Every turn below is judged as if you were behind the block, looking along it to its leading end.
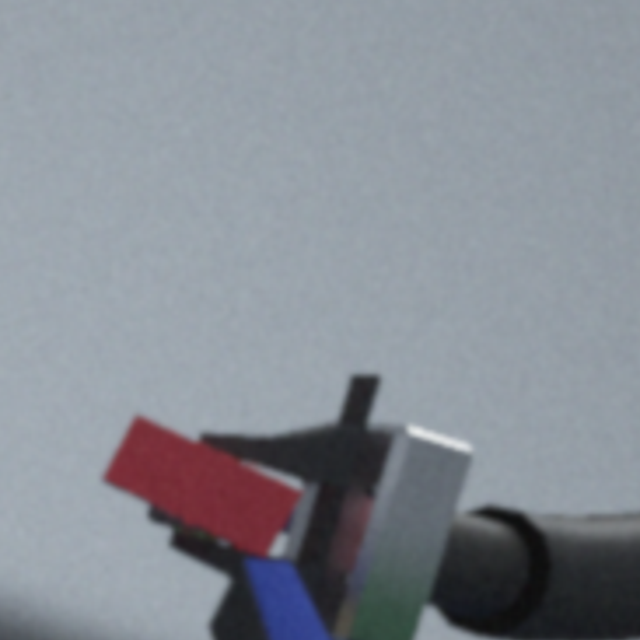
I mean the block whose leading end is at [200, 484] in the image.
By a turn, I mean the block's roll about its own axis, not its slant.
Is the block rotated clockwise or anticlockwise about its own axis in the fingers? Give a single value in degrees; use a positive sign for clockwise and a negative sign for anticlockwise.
-12

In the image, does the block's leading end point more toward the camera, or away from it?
toward

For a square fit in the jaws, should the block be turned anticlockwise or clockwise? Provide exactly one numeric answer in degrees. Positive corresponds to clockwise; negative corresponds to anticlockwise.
12
